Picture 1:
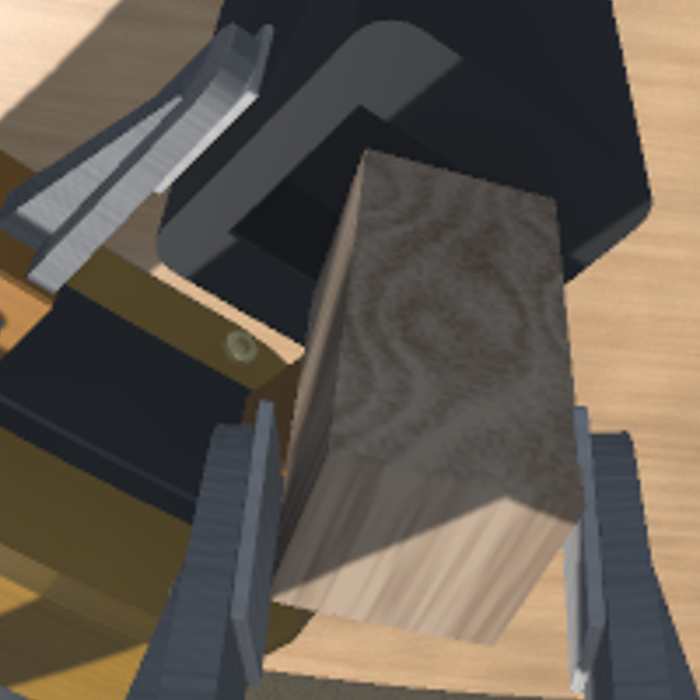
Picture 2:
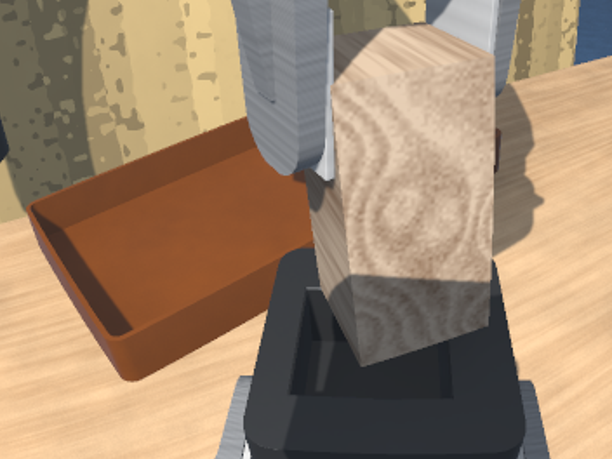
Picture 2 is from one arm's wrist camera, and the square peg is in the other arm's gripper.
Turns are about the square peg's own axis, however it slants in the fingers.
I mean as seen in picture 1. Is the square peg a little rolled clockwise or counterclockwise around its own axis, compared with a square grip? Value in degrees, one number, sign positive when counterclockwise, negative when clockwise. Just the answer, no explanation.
-17.0
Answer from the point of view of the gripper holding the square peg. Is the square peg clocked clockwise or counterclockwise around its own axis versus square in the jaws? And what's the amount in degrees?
clockwise, 17.0°
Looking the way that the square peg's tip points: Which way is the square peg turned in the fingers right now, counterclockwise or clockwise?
clockwise
